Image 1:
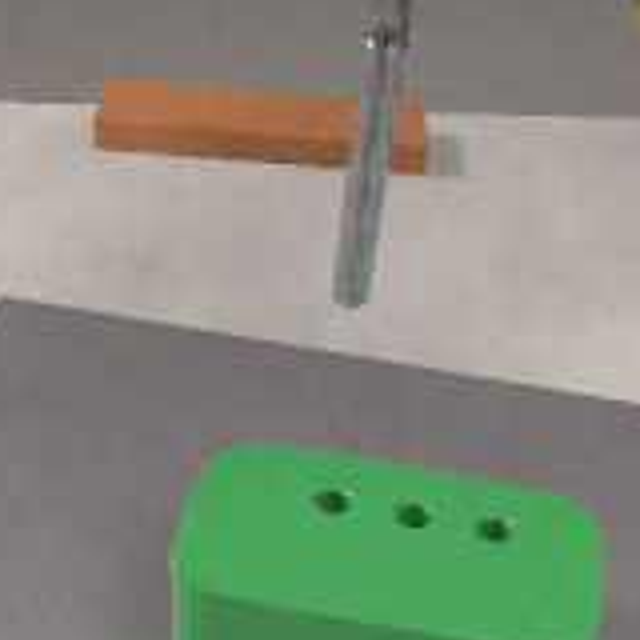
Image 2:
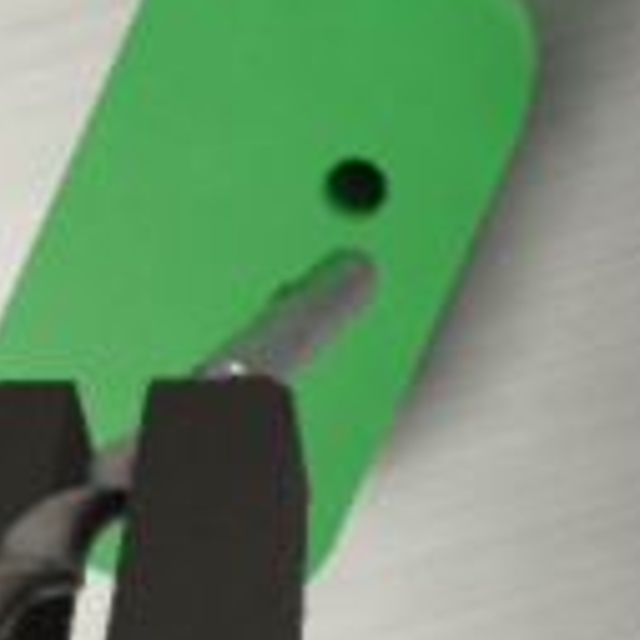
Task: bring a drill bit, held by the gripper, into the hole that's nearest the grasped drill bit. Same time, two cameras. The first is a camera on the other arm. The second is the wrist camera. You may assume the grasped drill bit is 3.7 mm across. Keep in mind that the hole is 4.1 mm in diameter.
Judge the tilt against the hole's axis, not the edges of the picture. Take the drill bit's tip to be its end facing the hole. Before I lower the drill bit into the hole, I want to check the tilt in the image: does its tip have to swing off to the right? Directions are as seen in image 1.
Yes
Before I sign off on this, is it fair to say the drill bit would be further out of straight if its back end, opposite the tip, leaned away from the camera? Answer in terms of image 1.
No
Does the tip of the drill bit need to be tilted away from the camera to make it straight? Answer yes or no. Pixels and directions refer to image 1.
no
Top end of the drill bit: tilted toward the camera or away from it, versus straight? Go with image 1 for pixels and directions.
Toward
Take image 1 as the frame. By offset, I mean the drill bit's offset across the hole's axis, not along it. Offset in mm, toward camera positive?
-2 mm
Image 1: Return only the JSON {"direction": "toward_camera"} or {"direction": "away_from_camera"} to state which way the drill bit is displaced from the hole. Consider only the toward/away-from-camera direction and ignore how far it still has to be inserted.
{"direction": "away_from_camera"}
